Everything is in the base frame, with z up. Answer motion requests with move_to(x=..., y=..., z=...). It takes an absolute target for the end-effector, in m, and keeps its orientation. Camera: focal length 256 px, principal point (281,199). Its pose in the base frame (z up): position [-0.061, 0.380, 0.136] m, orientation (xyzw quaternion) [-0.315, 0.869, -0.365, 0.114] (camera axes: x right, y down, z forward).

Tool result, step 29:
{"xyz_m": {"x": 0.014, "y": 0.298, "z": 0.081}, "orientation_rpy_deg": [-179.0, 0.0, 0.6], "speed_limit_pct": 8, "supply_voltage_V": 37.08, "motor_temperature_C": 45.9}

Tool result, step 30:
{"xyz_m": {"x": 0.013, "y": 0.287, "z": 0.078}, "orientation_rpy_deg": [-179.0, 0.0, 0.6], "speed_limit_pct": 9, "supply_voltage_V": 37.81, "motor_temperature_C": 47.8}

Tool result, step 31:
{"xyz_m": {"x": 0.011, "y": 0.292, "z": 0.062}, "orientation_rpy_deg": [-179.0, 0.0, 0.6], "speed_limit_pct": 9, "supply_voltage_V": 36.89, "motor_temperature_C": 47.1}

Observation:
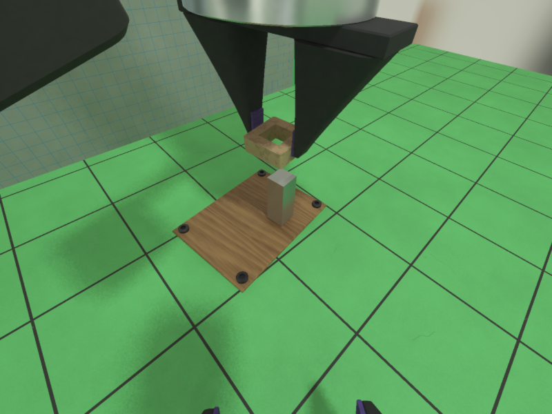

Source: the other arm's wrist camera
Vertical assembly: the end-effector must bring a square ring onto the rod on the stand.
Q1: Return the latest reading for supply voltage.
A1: 36.89 V

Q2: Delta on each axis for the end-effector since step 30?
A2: {"x": -0.002, "y": 0.005, "z": -0.016}

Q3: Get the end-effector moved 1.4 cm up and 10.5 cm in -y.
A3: move_to(x=0.011, y=0.187, z=0.076)

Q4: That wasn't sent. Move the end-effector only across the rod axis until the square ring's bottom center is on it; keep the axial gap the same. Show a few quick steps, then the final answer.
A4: Now at {"x": 0.011, "y": 0.292, "z": 0.062}
Move by {"x": -0.002, "y": -0.002, "z": 0.000}
x: 0.011 - 0.002 = 0.009
y: 0.292 - 0.002 = 0.290
z: 0.062 + 0.000 = 0.062
So: move_to(x=0.009, y=0.290, z=0.062)
